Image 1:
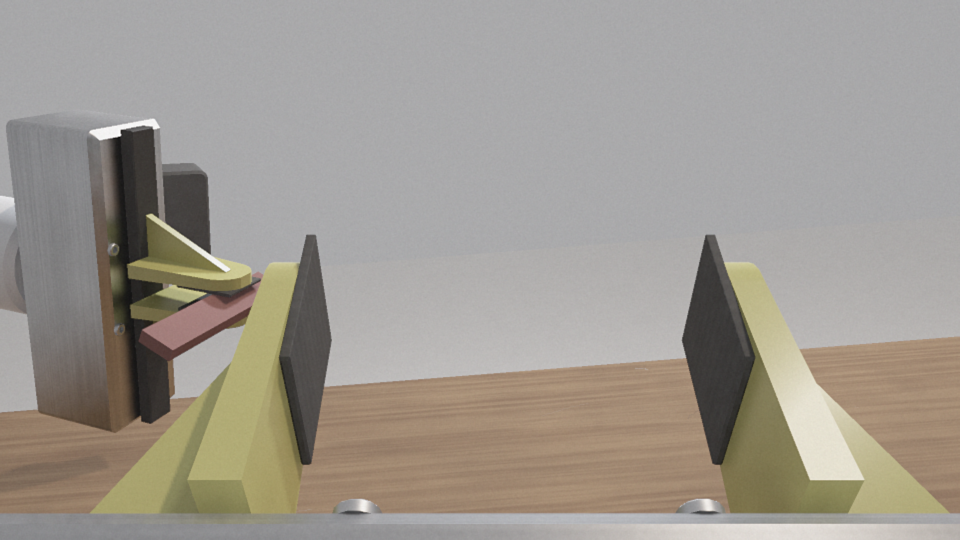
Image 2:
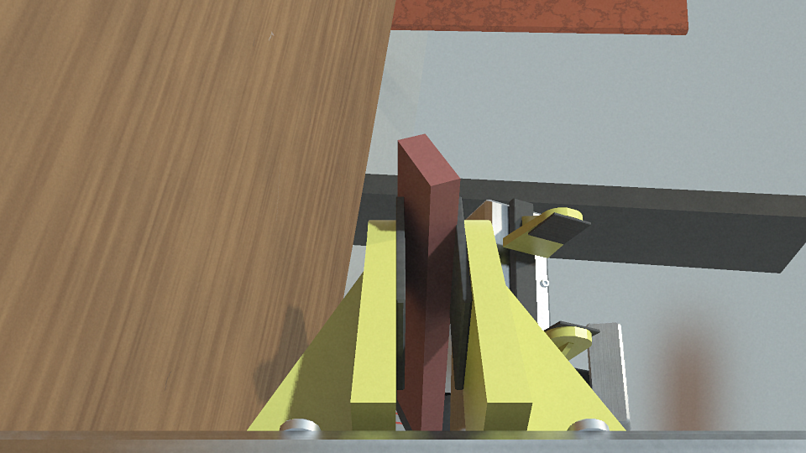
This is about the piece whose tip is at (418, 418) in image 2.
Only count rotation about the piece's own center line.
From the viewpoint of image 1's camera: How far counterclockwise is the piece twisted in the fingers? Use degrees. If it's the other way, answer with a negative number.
-22
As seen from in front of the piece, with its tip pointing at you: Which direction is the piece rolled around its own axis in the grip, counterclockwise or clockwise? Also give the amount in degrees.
Clockwise, 22°
